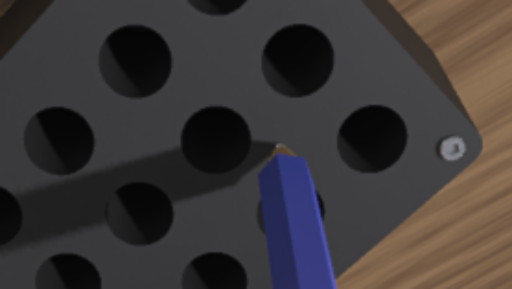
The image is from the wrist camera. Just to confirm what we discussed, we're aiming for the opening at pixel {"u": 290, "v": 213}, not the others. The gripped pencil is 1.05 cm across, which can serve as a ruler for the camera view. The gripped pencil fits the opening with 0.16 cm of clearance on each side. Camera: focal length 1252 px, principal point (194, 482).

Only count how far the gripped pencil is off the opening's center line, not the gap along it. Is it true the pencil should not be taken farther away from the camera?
No
